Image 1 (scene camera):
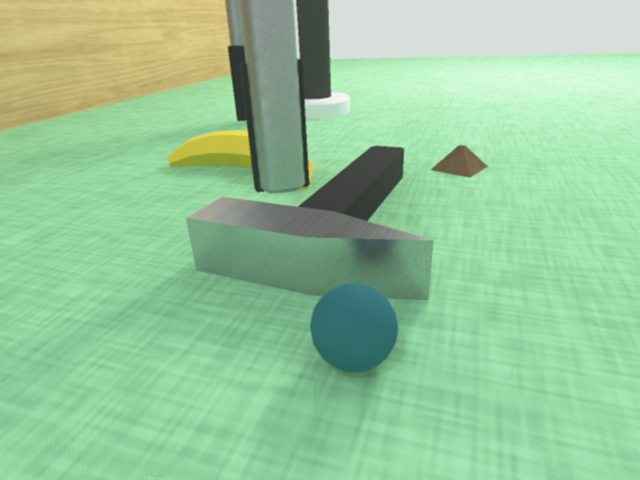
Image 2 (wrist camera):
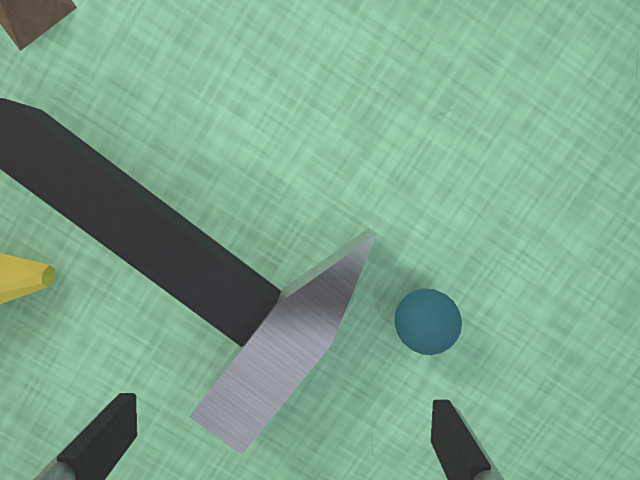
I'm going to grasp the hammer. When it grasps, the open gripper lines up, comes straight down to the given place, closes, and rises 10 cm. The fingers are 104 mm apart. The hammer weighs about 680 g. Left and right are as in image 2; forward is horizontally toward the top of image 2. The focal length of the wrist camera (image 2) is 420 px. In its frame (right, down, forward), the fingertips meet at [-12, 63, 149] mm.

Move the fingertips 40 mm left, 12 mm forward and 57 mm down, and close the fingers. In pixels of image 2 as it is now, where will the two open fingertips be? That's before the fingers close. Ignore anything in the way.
[103, 330] and [318, 335]

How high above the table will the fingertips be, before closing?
11 mm

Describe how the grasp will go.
A finger hits the hammer on the way in.
